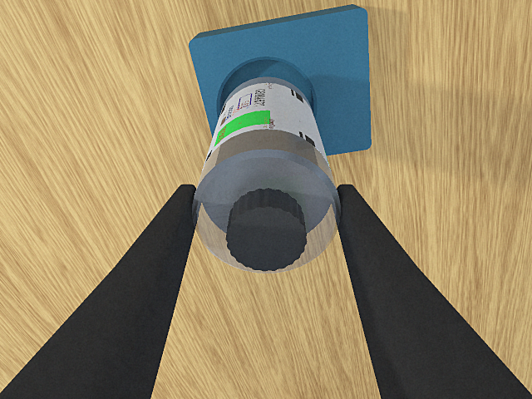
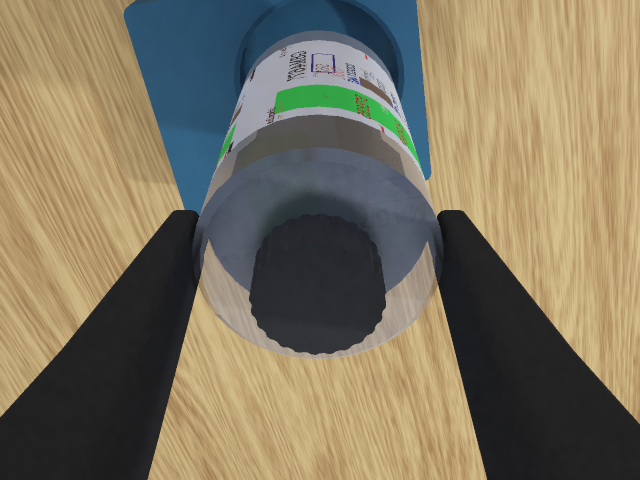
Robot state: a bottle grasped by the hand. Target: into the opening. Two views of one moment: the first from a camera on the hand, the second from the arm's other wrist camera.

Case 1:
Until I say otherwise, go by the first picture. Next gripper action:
It's lined up and straight, so push it straight in.
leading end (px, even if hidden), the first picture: [266, 123]
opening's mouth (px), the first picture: [266, 109]
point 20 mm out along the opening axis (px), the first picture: [266, 119]
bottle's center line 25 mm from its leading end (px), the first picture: [266, 139]
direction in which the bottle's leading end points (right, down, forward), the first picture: [0.00, -0.52, 0.85]
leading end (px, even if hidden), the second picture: [318, 108]
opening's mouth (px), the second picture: [319, 82]
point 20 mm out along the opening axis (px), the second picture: [319, 99]
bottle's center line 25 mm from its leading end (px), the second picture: [318, 135]
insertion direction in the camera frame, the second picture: [0.00, -0.52, 0.86]
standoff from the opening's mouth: 28.0 mm
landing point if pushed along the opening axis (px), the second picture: [319, 84]
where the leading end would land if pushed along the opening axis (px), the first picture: [266, 108]
